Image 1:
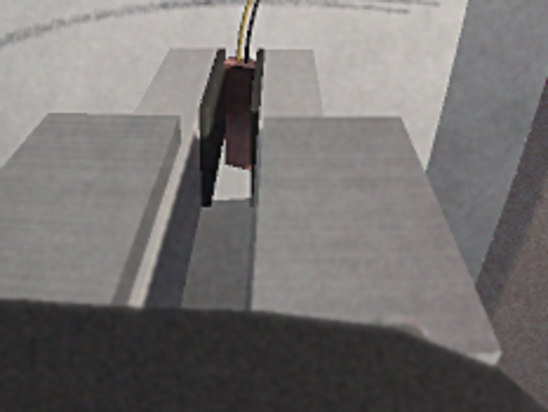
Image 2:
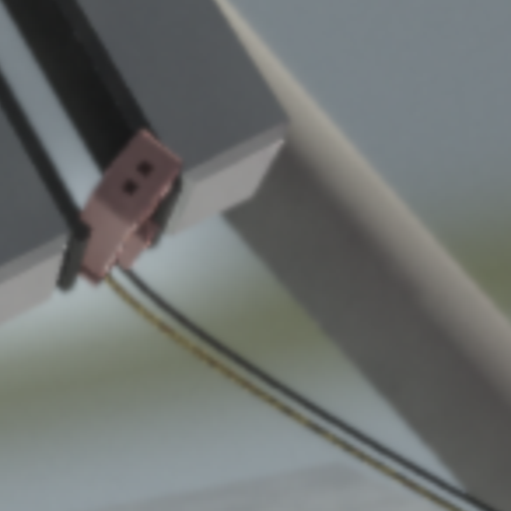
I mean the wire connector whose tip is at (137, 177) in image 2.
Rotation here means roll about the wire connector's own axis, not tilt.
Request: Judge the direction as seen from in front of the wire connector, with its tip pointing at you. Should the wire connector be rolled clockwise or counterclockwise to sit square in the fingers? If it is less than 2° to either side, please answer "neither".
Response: clockwise
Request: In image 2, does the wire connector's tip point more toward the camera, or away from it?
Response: toward
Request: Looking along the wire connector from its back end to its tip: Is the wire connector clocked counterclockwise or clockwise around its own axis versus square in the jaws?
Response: clockwise
